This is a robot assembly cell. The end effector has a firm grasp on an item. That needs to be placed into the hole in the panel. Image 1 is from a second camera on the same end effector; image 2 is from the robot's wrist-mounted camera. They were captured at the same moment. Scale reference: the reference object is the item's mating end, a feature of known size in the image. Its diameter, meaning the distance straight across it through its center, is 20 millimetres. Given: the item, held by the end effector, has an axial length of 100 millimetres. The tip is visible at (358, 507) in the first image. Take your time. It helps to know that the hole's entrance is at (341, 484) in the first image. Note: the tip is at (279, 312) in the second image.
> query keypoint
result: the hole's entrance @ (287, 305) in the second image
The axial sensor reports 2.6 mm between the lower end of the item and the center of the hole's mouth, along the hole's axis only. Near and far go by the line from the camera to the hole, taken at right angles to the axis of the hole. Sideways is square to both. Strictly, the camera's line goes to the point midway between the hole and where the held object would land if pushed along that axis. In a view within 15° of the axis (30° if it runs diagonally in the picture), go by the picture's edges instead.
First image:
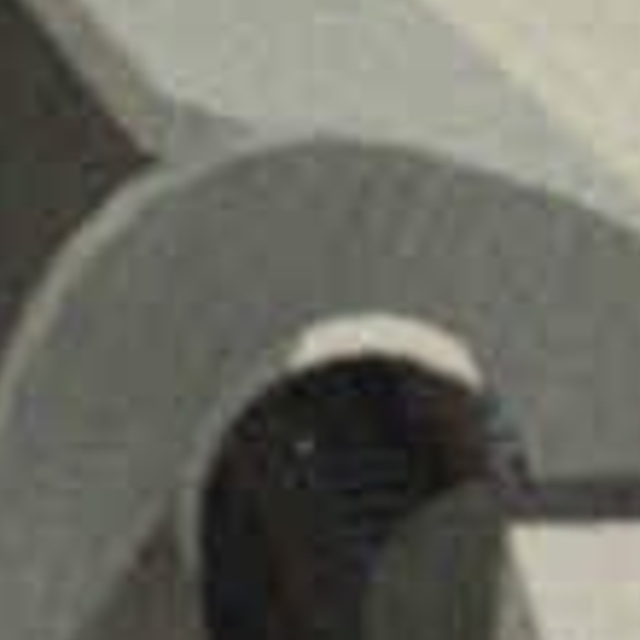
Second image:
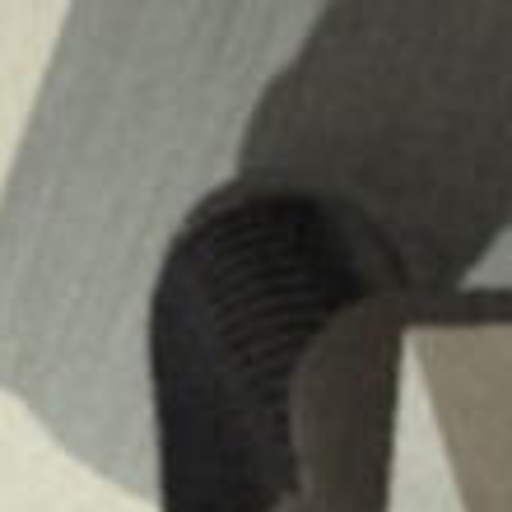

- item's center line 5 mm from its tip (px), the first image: (365, 539)
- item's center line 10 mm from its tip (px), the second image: (289, 366)
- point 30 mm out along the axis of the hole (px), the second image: (202, 439)
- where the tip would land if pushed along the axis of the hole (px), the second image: (285, 302)
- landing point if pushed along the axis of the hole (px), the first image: (344, 487)

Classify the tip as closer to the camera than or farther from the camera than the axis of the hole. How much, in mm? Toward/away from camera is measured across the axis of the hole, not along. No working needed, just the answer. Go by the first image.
0.3 mm farther

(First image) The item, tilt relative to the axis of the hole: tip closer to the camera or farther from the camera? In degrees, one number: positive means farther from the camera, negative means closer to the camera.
+13

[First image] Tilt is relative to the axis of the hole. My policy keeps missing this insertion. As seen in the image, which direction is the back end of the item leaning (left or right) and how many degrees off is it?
Left, 9 degrees

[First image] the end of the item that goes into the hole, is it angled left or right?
right

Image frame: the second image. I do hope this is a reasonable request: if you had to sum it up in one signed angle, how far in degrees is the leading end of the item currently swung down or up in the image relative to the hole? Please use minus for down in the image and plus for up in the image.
+5°

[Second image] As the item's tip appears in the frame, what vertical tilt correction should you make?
Tip tilted down
